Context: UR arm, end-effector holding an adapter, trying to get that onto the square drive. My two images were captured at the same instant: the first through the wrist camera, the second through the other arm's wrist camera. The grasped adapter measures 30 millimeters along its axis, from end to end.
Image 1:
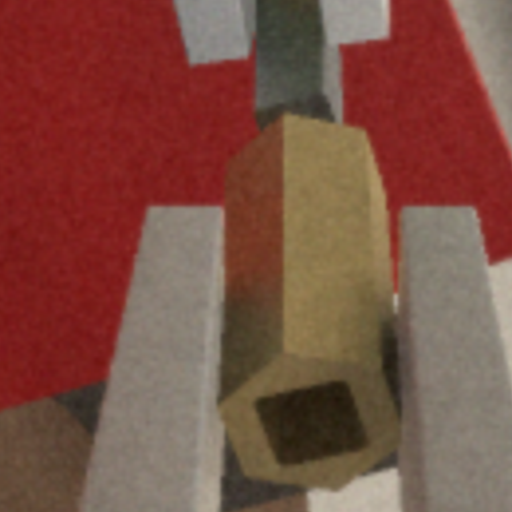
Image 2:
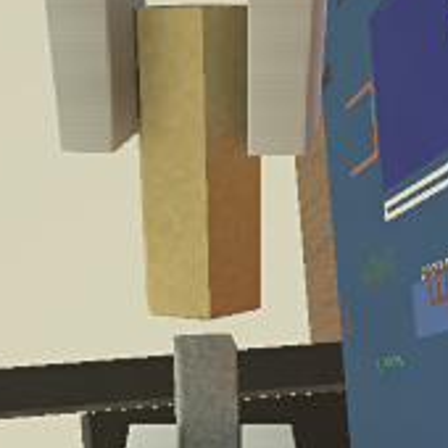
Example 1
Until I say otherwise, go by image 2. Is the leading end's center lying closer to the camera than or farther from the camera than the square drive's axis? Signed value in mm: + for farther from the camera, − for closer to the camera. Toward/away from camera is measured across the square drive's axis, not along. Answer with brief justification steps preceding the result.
Image 2: leading end at [202, 304], square drive at [204, 342]
Image 1: leading end at [306, 178], square drive at [299, 132]
Let g be the gap along the axis, d the offset away from image 2's camera, and s the offset to the right in image 2
s ≈ -0.1 mm
In image 2 it looks 4.0 mm out along the axis: 0.96 g + 0.28 d = 4.0
In image 1 it looks 3.7 mm out along the axis: 0.54 g + 0.83 d + 0.14 s = 3.7
Solving: g = 3.5 mm, d = 2.2 mm
So: 2.2
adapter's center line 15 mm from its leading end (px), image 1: [308, 290]
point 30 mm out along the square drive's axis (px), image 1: [303, 367]
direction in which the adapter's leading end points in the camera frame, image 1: [-0.01, -0.62, 0.78]
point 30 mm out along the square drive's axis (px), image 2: [196, 44]
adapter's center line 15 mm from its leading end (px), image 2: [198, 162]
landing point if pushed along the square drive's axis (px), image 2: [203, 336]
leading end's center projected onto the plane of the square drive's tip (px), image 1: [305, 154]
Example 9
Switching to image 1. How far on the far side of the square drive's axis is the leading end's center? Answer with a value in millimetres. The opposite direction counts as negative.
2.2
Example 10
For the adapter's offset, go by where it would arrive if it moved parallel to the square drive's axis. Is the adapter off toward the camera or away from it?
away
